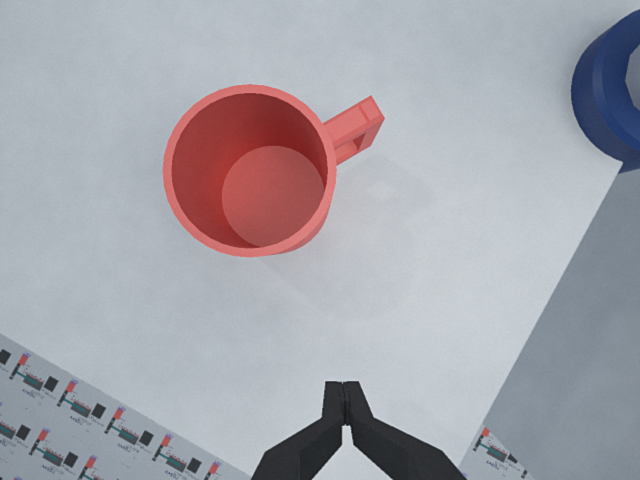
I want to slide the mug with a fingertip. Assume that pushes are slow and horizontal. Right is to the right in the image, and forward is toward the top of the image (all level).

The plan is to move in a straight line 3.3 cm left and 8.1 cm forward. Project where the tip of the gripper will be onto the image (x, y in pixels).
(269, 210)

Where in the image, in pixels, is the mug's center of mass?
(276, 182)

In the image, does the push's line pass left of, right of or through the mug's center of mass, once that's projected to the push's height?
Left of it

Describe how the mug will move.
It slides, and turns clockwise by about 15° (seen from above).

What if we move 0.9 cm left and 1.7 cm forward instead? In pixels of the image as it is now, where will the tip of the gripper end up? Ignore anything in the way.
(322, 355)

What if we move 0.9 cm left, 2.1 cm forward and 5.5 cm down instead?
(321, 320)
